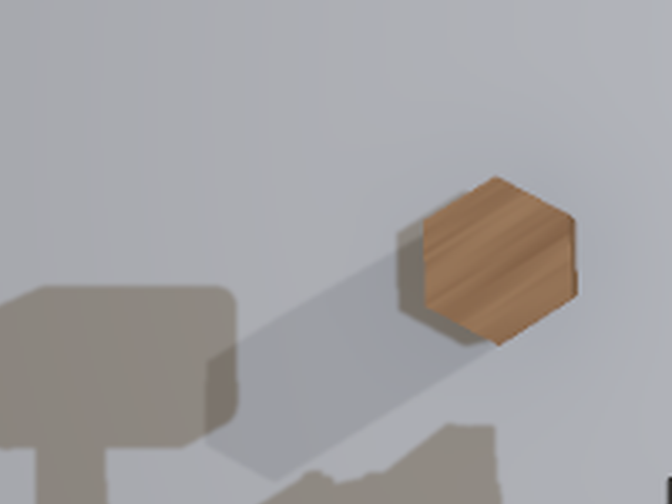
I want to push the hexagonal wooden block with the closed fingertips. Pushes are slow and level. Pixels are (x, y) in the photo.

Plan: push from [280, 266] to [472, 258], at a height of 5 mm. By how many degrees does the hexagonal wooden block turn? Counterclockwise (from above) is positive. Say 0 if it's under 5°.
0
